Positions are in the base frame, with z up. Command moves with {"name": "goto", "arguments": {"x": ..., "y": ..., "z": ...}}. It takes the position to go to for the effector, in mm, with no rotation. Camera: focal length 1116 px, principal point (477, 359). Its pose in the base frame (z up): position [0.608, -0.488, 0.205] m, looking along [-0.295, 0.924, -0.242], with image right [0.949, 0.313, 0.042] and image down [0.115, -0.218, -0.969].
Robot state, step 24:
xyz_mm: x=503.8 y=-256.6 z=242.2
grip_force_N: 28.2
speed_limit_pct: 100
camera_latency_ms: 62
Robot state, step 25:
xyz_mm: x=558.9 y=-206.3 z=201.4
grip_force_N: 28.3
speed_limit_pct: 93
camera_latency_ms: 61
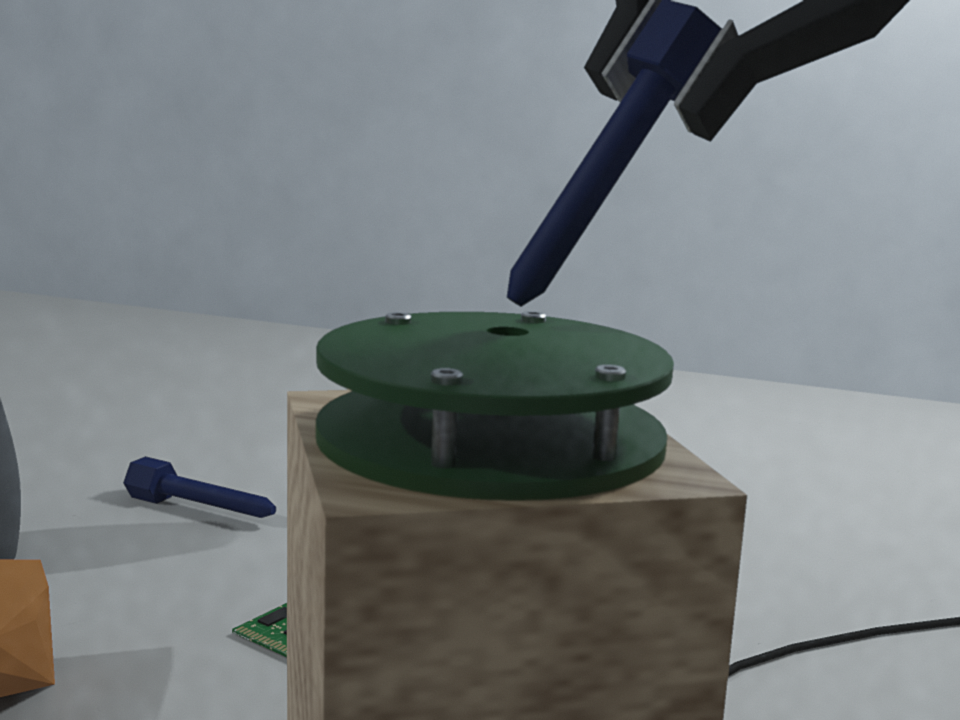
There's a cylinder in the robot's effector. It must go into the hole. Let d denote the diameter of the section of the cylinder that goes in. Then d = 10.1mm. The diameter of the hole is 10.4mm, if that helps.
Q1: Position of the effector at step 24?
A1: x=503.8 y=-256.6 z=242.2
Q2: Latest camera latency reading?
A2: 61 ms
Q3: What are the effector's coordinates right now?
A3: x=558.9 y=-206.3 z=201.4
